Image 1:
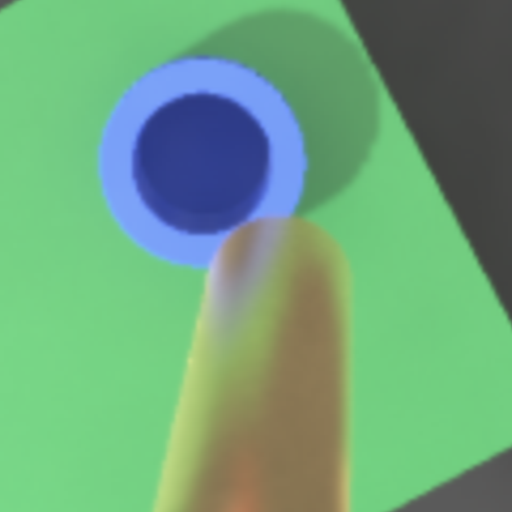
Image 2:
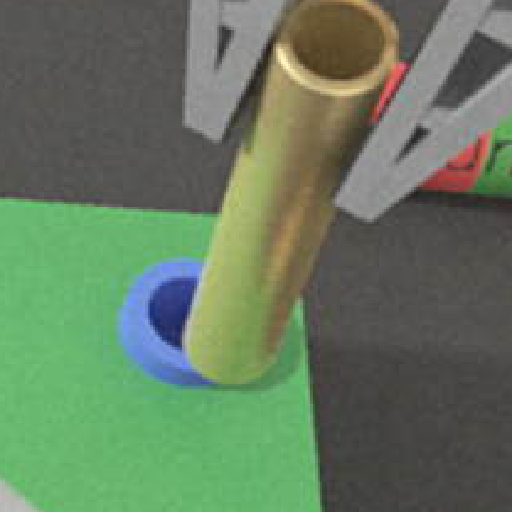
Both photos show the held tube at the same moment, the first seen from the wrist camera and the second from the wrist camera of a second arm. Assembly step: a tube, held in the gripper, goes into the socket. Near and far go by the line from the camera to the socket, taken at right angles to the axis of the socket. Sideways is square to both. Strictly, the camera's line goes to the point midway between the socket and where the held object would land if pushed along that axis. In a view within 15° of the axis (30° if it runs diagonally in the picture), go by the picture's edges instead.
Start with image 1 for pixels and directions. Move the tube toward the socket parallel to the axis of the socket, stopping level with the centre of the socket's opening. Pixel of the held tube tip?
(276,262)
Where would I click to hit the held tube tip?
(280,284)
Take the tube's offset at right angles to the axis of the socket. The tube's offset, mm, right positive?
7 mm
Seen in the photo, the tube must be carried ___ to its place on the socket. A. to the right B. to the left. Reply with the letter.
B
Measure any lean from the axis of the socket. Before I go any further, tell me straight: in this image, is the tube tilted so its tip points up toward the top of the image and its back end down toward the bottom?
Yes
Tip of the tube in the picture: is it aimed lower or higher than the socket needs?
higher
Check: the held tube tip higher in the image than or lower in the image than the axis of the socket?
lower
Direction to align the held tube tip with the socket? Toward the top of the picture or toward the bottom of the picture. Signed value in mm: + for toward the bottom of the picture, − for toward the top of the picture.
-9
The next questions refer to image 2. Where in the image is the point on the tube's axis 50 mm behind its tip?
(288,178)
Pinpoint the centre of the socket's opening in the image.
(191,314)
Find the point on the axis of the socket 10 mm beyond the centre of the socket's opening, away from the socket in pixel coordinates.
(209,280)
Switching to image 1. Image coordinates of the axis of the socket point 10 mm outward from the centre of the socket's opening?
(200,176)
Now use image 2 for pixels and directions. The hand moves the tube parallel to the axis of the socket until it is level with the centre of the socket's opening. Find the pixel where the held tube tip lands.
(206,383)
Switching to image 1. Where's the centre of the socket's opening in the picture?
(202,164)
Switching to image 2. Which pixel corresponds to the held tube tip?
(229,342)
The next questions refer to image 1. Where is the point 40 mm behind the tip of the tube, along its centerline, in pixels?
(257,478)
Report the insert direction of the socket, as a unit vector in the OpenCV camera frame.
[0.00, -0.29, 0.96]
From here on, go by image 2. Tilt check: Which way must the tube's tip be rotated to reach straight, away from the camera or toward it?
The tip must be rotated 9° toward the camera.
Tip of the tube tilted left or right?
Right
